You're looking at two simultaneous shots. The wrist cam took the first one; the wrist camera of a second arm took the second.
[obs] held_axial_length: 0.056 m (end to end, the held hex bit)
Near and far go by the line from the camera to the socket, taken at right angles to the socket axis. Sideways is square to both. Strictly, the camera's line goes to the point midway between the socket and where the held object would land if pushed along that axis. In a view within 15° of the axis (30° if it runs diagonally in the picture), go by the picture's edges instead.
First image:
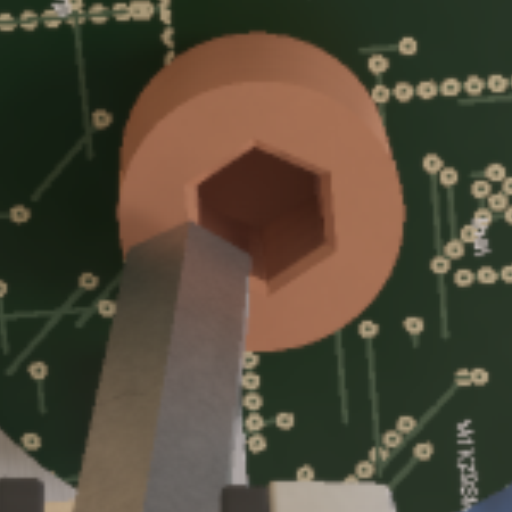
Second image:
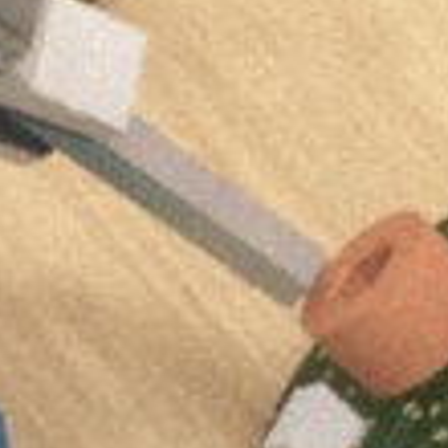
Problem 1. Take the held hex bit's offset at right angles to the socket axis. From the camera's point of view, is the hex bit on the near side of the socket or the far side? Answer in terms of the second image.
The far side.

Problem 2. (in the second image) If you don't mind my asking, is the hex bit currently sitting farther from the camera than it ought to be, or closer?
farther

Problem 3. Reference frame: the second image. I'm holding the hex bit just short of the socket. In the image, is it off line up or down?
down

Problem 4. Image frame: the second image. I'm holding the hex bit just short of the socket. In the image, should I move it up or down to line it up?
up

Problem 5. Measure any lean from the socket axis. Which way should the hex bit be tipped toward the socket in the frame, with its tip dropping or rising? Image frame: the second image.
dropping

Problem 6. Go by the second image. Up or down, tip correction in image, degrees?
Down 8°

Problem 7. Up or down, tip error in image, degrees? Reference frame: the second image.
Up 8°

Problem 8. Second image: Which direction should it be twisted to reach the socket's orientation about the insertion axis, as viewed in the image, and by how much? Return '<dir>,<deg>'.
counterclockwise,7
